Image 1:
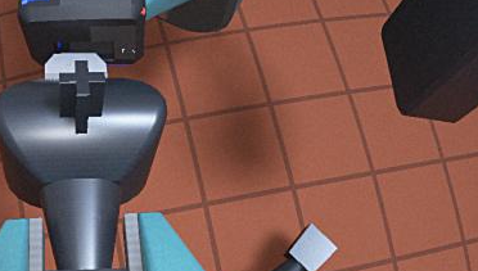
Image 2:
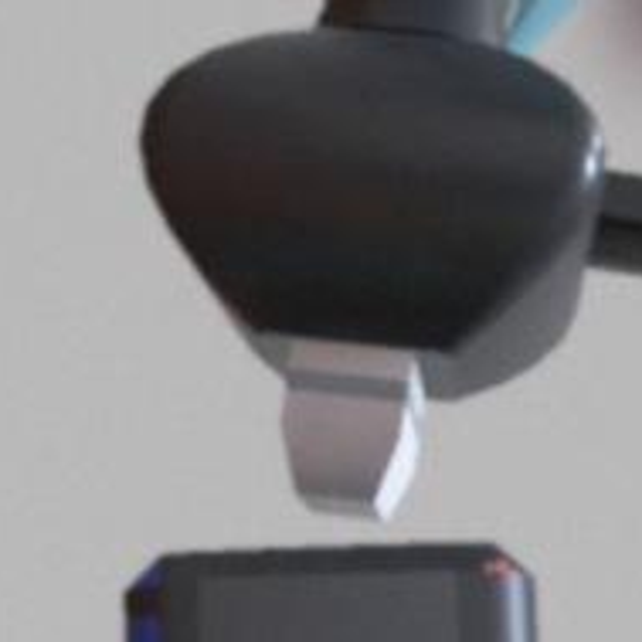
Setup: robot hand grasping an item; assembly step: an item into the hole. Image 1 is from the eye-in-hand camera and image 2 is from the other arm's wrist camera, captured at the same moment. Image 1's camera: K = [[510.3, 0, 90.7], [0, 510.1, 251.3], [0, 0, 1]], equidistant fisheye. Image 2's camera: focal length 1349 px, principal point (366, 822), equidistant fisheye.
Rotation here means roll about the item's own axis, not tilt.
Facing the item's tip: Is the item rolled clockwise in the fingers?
No
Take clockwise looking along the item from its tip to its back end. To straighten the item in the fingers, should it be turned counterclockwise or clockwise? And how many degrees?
3 degrees clockwise
